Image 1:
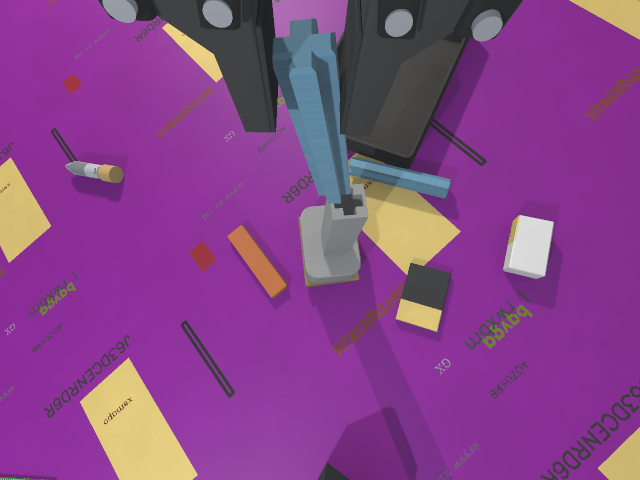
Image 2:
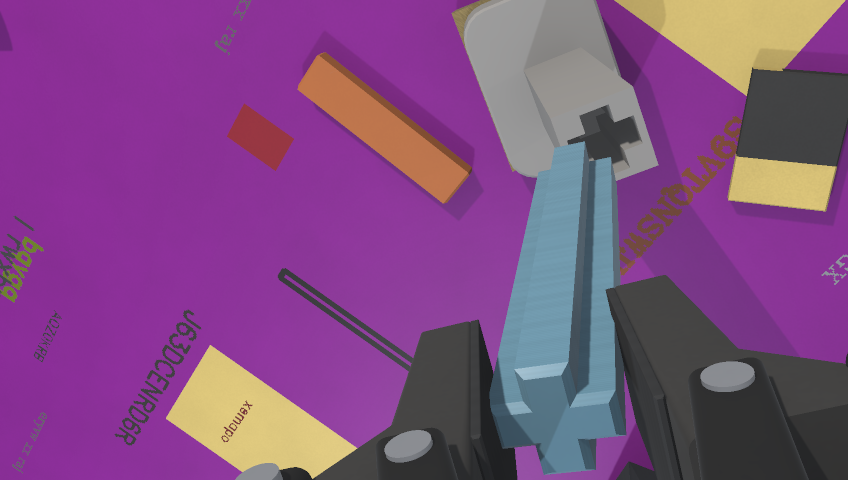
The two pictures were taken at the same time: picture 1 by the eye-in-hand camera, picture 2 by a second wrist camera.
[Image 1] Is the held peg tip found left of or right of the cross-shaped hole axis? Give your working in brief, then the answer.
Leading end at [334, 189], cross-shaped hole at [348, 201]
Gap along the axis ≈ 17.2 mm
Pushed straight in, it lands at [331, 203]
Its miss has a component of 15.6 px left
Scale that way ≈ 1.88 px/mm
Offset = 15.6 / 1.88 = 8.3 mm
=> left
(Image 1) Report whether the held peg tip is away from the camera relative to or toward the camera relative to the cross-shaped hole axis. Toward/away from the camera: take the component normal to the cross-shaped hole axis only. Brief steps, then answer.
Image 1: leading end at [334, 189], cross-shaped hole at [348, 201]
Image 2: leading end at [577, 176], cross-shaped hole at [604, 142]
Let g be the gap along the axis, d the offset away from image 1's camera, and s the offset to the right in image 1
s ≈ -8.3 mm
In image 1 it looks 3.3 mm out along the axis: 0.41 g + 0.91 d + 0.05 s = 3.3
In image 2 it looks 2.3 mm out along the axis: 0.27 g - 0.75 d + 0.61 s = 2.3
Solving: g = 17.1 mm, d = -3.6 mm
=> toward
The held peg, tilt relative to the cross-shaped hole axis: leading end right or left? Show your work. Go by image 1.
Leading end at [334, 189]
50 mm back along its center line: [321, 131]
If it were straight, that would be at [347, 125]
The difference has a component of 23.7 px left
At about 3.0 px/mm, that's 23.7 / 3.0 = 7.9 mm
Its back end leans asin(7.9 / 50) = 9° that way, so its leading end points right
=> right
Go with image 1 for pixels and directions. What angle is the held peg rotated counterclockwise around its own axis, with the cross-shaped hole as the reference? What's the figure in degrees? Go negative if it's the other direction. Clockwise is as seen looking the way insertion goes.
-7
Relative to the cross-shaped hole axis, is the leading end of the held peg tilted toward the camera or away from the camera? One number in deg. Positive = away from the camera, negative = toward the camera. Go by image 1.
5
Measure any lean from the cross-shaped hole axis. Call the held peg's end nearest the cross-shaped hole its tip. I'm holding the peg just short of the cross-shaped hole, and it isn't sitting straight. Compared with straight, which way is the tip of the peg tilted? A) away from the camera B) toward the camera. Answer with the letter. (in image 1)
A
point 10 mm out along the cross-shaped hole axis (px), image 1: [350, 193]
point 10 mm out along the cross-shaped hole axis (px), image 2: [612, 152]
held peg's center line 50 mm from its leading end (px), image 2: [567, 284]
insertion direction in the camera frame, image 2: [0.04, -0.33, 0.94]
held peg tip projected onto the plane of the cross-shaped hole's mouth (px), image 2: [567, 157]
